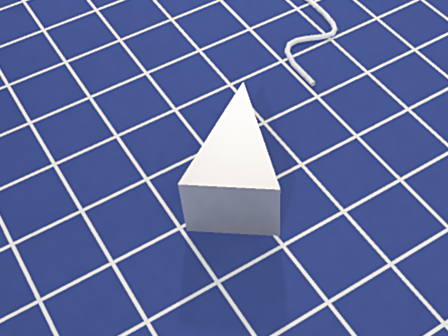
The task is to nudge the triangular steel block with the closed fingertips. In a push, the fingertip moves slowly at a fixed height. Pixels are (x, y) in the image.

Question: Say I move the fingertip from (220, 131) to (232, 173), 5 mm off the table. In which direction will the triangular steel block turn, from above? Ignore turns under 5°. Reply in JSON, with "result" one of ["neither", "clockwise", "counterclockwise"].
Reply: {"result": "clockwise"}
